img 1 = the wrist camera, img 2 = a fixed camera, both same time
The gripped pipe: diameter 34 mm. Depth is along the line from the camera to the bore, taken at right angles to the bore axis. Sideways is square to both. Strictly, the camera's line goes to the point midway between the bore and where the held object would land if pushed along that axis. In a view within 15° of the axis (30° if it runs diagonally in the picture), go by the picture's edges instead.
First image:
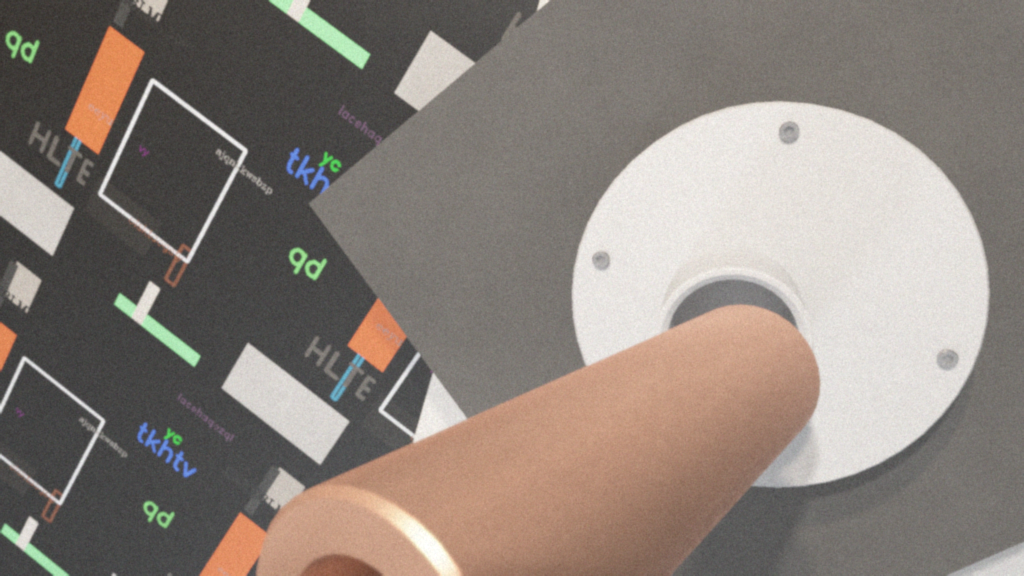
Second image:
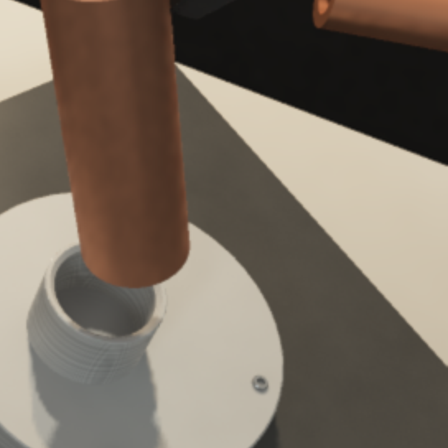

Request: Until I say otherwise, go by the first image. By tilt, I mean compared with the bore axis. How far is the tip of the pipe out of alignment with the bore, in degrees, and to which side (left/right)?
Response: 18 degrees, right
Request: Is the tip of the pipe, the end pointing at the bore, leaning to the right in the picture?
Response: Yes
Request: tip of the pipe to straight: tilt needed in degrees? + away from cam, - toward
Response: -7°
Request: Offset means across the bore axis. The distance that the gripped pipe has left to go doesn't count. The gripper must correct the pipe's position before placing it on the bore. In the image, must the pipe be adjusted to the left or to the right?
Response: To the left
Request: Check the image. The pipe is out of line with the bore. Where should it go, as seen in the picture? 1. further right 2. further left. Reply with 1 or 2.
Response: 2
